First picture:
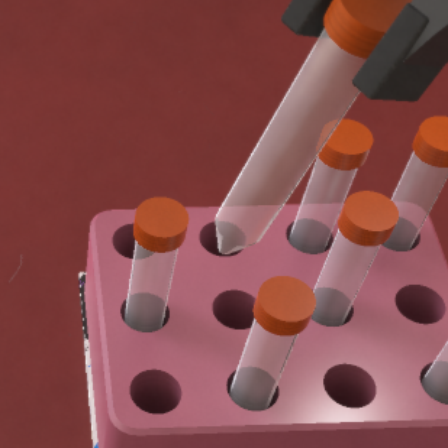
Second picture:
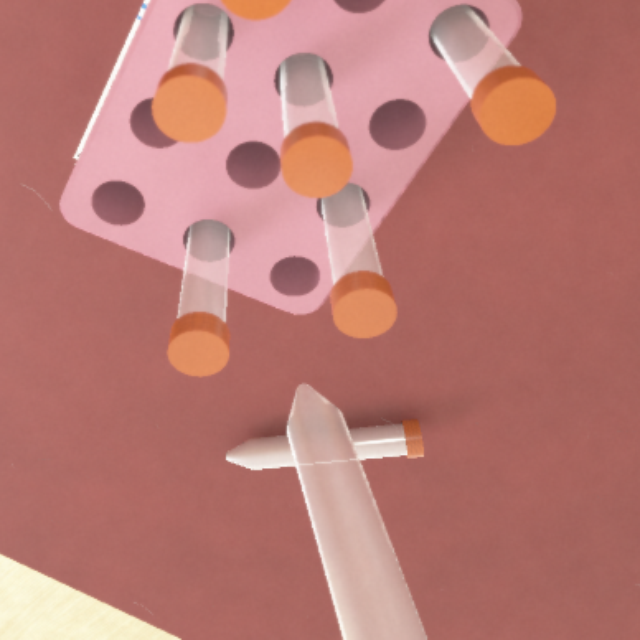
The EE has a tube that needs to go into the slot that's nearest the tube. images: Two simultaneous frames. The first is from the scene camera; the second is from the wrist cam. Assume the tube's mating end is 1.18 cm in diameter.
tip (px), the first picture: (224, 249)
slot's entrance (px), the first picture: (155, 391)
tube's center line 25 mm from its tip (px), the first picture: (262, 188)
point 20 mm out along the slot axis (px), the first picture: (163, 353)
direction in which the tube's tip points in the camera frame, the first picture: [-0.14, 0.48, 0.86]
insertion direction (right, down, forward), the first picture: [0.01, 0.58, 0.82]
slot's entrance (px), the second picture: (294, 276)
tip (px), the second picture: (303, 388)
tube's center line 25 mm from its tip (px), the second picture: (334, 483)
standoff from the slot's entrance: 55 mm
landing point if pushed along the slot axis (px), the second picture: (291, 238)
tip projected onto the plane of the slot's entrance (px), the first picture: (192, 368)
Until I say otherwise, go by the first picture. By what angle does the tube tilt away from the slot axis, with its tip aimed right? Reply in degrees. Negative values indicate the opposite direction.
-10
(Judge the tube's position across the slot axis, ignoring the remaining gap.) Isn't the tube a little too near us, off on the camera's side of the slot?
No
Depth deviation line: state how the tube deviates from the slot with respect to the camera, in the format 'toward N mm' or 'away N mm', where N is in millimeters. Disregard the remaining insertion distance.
away 11 mm
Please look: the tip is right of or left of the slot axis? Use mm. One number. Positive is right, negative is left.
8
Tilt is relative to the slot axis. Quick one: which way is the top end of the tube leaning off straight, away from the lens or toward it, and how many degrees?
Toward the lens, 3°
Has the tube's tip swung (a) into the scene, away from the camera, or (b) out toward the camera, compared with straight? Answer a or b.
a
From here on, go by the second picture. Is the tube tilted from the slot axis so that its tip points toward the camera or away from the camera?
away
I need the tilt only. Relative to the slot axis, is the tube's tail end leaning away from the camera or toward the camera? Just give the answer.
toward
